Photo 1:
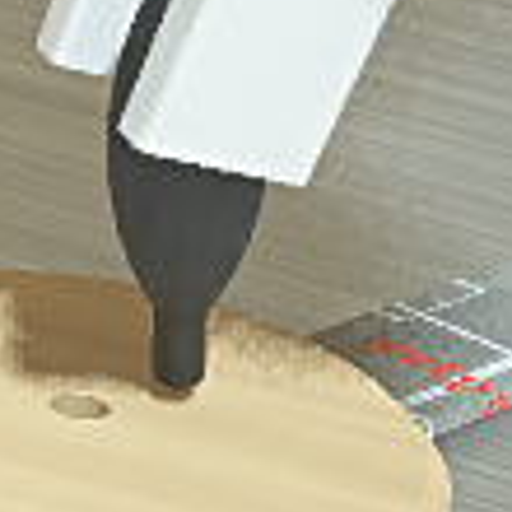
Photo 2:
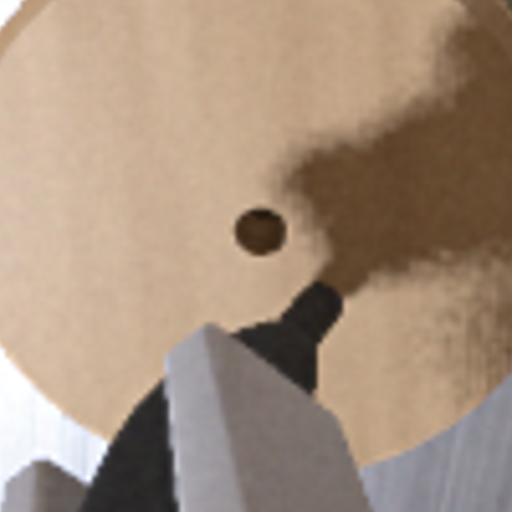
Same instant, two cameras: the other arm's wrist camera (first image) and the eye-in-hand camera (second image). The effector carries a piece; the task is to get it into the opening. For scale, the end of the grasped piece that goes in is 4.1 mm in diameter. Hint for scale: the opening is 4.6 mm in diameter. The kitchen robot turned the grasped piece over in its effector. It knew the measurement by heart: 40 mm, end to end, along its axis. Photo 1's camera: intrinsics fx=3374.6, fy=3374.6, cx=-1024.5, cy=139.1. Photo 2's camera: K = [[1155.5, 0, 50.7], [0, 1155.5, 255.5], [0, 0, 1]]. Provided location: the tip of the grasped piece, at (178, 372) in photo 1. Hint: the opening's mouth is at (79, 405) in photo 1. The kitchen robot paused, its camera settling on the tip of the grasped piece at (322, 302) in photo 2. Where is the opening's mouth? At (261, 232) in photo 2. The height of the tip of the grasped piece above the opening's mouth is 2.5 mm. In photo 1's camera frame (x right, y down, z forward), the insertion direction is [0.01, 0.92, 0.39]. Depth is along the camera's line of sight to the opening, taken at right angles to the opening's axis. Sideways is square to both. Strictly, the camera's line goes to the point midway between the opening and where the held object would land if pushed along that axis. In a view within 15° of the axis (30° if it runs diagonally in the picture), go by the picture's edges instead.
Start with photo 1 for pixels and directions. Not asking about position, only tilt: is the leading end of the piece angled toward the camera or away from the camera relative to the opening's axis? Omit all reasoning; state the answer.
away

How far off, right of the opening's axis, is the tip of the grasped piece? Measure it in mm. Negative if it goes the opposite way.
+7.0

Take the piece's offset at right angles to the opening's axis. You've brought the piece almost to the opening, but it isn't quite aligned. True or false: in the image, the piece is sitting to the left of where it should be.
False

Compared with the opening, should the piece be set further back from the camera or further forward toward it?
Further forward

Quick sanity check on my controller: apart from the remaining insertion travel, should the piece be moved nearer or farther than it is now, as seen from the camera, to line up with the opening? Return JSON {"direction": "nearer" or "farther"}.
{"direction": "nearer"}

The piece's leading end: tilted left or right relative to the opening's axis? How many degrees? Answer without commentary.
right, 4.2°
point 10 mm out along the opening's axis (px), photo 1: (94, 291)
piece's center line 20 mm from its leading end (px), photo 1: (186, 184)
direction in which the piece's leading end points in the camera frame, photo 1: [0.19, 0.75, 0.63]
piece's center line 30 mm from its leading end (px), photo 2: (171, 492)
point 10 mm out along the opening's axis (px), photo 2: (255, 280)
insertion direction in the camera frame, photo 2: [0.21, -0.41, 0.89]
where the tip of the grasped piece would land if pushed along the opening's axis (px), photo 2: (322, 290)
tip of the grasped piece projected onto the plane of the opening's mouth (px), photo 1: (174, 400)
